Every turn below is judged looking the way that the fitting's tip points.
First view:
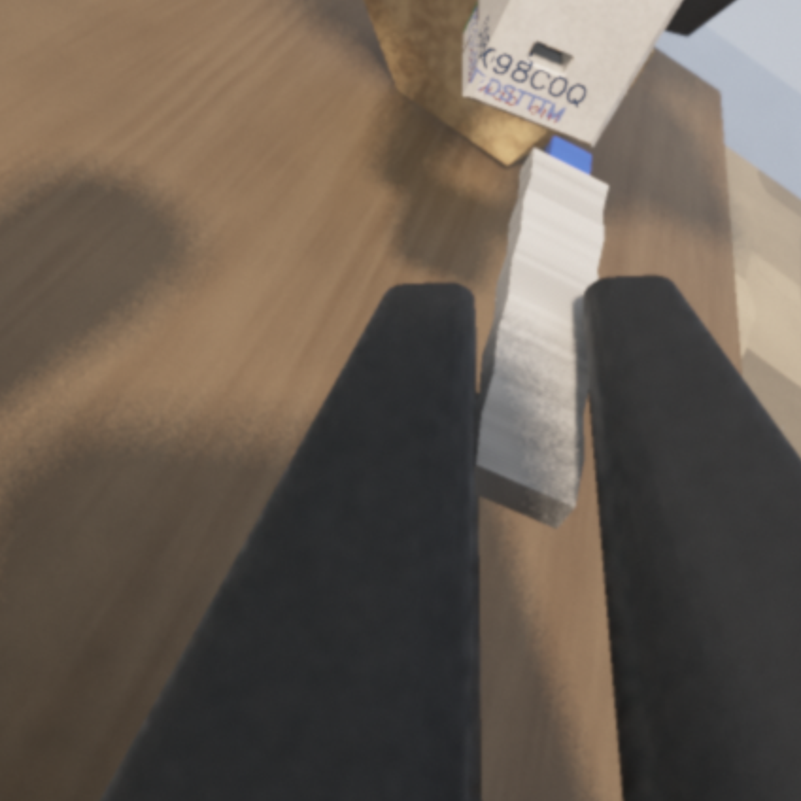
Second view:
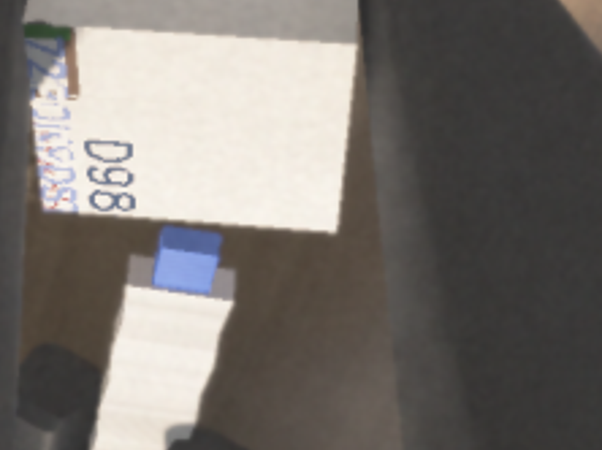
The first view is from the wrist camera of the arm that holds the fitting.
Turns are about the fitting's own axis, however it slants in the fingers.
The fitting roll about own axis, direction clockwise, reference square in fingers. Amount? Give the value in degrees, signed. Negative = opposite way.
28
